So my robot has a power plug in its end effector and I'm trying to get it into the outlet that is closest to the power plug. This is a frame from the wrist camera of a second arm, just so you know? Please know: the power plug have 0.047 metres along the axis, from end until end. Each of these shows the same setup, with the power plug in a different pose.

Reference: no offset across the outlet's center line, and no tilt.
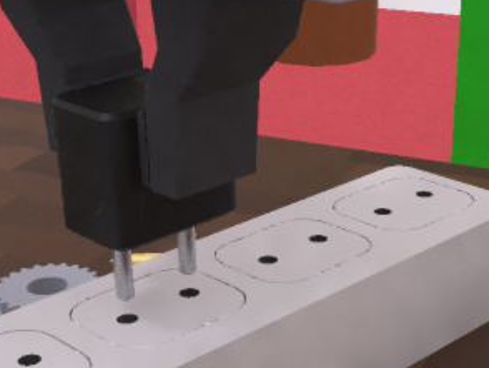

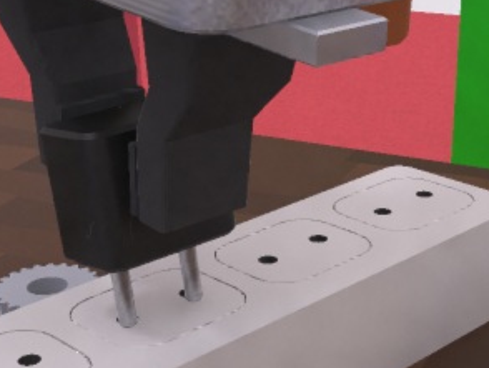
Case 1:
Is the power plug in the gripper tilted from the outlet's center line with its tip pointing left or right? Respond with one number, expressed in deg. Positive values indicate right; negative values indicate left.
+5
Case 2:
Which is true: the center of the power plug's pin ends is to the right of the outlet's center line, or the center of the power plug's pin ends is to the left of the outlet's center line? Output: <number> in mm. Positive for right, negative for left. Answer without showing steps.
+0.7
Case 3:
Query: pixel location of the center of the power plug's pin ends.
(162, 311)

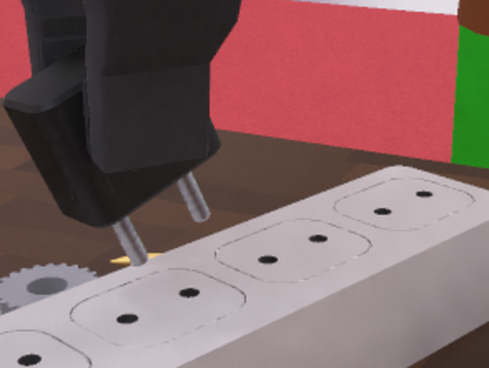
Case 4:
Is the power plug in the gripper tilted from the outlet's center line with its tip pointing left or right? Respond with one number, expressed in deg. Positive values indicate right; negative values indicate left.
+20
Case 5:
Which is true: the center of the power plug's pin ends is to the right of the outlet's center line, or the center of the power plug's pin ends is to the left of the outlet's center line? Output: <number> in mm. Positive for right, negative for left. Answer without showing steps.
+4.2
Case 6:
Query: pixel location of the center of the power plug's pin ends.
(172, 239)

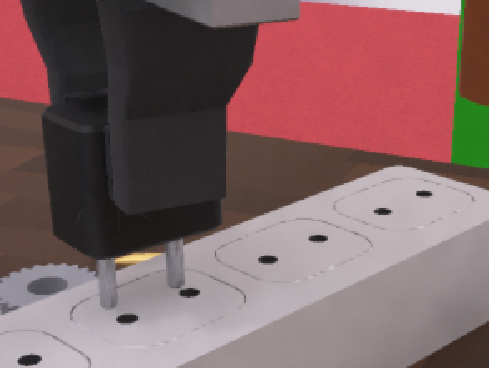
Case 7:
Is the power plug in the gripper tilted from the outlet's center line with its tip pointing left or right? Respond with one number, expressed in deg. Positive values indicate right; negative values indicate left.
-1
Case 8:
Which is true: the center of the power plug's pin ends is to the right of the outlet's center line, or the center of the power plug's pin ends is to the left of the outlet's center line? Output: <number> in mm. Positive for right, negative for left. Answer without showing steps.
-3.6
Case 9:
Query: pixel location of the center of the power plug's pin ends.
(143, 295)

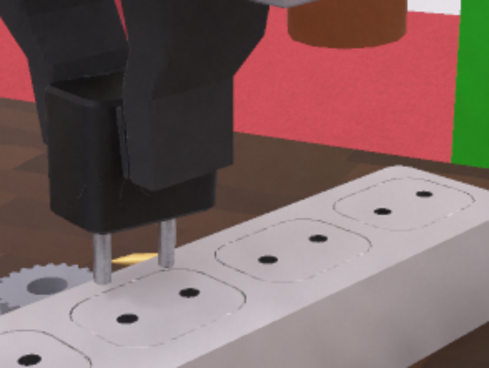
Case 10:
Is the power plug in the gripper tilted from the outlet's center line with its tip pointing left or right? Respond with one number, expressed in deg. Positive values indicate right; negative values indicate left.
-4
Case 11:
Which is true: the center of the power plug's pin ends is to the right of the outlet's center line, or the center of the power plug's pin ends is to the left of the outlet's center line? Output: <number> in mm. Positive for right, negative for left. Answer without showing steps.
-5.2
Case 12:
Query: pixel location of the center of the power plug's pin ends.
(135, 273)

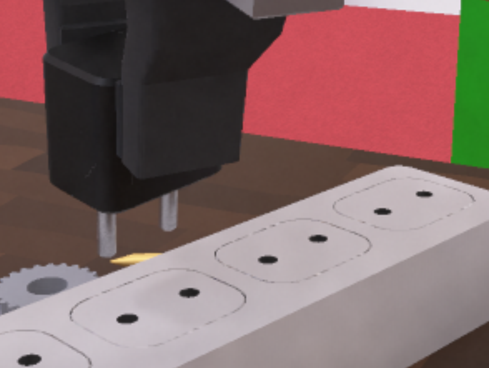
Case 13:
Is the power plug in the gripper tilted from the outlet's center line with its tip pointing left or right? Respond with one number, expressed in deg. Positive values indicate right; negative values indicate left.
-4
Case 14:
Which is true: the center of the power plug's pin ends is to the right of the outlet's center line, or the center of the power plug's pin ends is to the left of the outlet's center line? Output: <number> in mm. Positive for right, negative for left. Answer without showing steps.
-3.8
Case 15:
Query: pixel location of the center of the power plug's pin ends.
(138, 240)

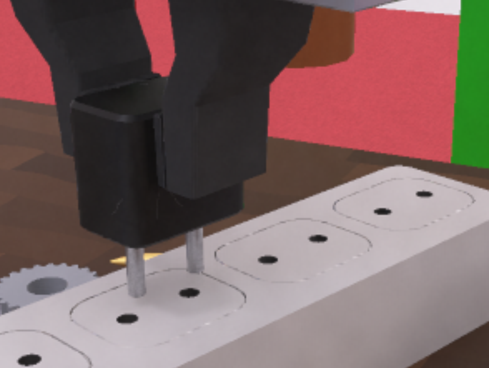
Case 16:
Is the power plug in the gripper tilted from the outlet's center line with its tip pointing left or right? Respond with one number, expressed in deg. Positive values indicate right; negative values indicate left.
-1
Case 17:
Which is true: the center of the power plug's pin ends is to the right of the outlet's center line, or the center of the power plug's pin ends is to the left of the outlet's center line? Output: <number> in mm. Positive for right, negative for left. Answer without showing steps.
+2.3
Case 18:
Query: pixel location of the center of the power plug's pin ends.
(167, 282)

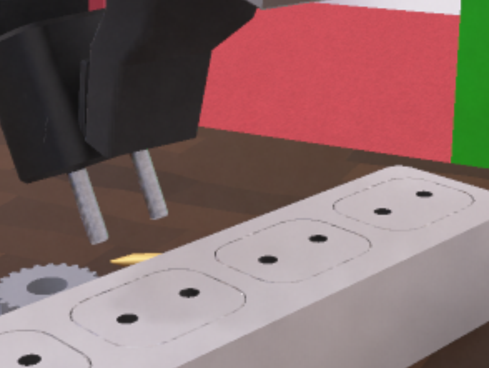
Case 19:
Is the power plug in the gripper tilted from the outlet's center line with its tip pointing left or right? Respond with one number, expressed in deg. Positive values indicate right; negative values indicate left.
+14
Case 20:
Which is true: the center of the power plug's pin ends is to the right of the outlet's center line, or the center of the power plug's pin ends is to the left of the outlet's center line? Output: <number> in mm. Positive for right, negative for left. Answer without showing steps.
-5.2
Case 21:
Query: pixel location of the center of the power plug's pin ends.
(130, 229)
